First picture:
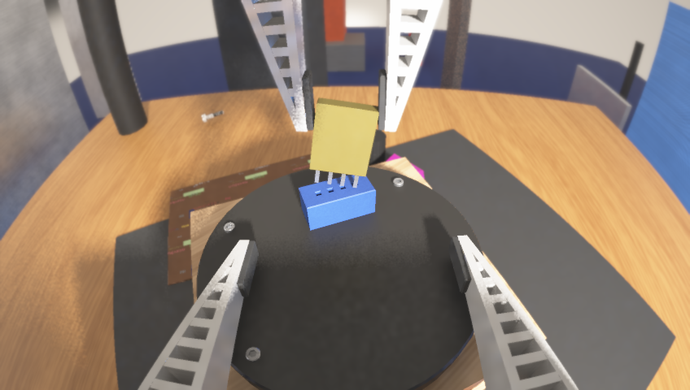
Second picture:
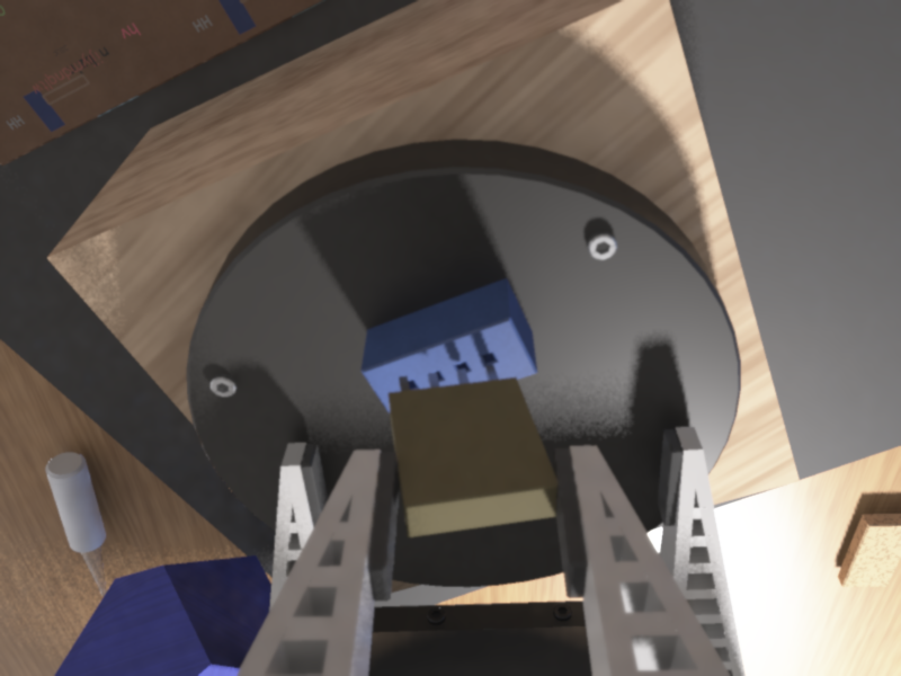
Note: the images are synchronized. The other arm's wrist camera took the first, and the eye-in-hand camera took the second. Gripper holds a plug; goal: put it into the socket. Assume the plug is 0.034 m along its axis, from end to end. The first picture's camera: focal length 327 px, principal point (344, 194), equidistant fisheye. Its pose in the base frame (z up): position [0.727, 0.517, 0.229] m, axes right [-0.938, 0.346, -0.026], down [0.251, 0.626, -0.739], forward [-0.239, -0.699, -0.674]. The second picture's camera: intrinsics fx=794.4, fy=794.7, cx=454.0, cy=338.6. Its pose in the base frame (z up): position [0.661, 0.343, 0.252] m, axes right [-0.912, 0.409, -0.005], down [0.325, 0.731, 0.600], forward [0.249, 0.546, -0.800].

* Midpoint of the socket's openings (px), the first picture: (336, 188)
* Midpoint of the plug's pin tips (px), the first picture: (335, 184)
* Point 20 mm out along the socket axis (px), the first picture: (334, 146)
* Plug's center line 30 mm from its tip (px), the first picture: (346, 115)
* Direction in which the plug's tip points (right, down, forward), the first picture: [-0.14, 0.78, 0.61]
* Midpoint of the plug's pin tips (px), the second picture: (446, 374)
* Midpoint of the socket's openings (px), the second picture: (449, 372)
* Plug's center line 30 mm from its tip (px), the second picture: (477, 492)
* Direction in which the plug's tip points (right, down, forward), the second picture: [-0.16, -0.52, 0.84]
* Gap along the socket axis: 1.6 mm
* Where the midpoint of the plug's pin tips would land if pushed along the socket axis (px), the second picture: (446, 368)
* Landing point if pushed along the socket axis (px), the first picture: (335, 187)
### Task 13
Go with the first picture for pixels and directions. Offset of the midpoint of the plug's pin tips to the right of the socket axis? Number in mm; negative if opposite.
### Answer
-0.3
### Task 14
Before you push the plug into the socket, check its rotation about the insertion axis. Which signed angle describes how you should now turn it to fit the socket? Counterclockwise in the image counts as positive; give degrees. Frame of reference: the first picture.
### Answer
+22.4°
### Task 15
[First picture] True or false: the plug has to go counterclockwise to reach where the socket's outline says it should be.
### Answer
True.
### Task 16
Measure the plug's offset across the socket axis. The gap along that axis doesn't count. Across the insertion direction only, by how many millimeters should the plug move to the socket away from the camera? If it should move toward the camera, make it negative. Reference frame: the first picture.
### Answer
-0.9 mm
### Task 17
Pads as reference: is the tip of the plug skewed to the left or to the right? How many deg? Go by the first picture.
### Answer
Left, 9.4 degrees
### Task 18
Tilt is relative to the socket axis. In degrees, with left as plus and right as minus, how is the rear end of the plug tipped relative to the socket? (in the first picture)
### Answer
-9.8°
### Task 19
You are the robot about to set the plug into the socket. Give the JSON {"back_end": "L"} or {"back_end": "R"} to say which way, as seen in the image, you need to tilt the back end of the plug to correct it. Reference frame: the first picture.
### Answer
{"back_end": "L"}
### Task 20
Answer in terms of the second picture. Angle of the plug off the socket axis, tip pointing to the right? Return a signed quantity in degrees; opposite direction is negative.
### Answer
-9.1
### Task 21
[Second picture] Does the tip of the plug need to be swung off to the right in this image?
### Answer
Yes.
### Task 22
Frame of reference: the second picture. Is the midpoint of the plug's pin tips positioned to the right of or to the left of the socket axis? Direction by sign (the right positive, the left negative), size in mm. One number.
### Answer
-0.4
